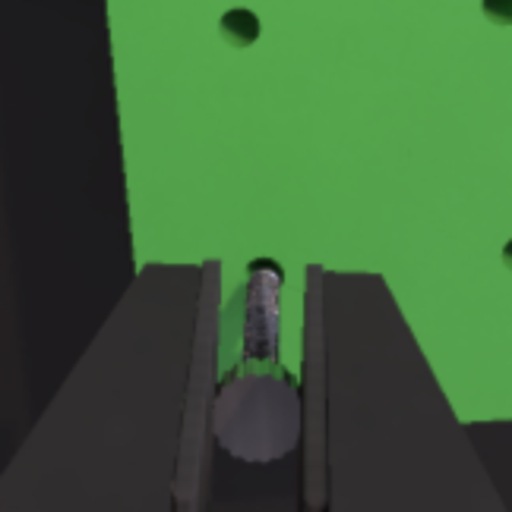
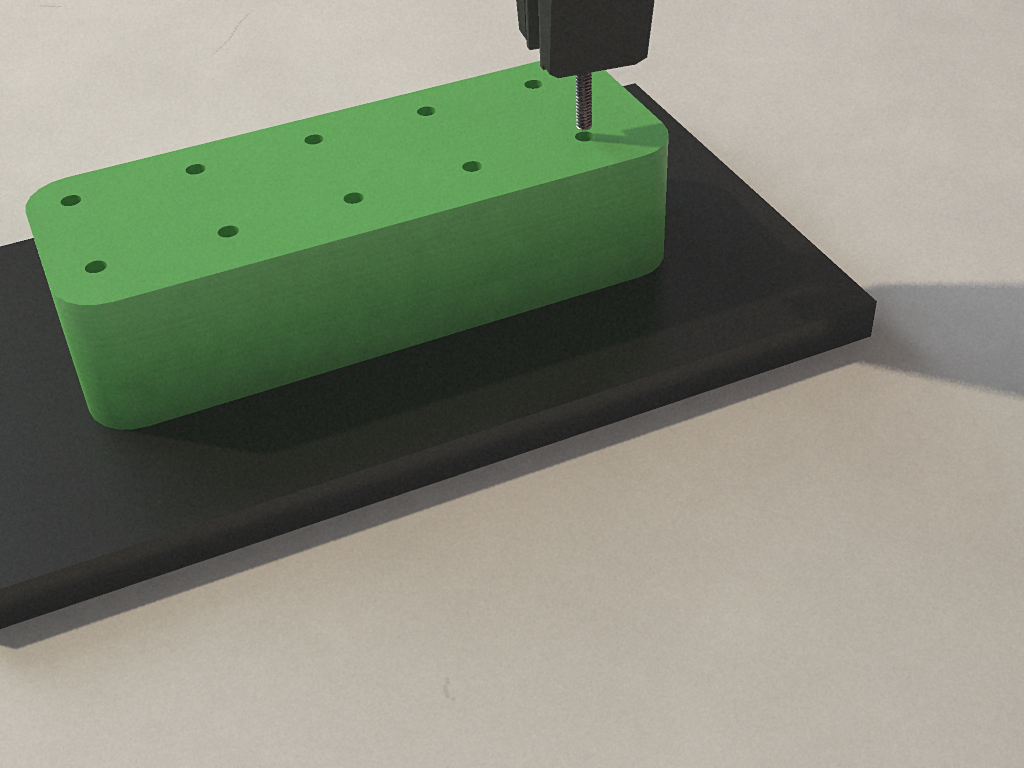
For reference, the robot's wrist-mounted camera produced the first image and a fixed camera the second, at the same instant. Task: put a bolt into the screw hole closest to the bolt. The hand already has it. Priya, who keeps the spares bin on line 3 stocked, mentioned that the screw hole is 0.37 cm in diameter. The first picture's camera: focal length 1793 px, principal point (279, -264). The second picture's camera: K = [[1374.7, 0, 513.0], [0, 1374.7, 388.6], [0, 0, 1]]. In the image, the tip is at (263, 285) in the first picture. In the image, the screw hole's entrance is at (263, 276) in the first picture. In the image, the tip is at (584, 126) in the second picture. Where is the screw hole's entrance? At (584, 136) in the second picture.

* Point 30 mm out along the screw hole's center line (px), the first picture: (253, 456)
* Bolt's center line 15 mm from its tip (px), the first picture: (260, 368)
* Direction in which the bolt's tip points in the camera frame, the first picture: [0.01, -0.13, 0.99]
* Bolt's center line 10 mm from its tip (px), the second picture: (583, 78)
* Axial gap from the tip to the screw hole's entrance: 2.0 mm
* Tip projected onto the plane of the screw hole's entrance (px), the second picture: (584, 136)
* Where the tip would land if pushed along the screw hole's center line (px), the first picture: (263, 275)

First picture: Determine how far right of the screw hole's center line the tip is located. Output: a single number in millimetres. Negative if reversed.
0.0

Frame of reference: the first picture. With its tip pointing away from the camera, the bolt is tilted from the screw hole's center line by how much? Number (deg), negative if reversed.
0
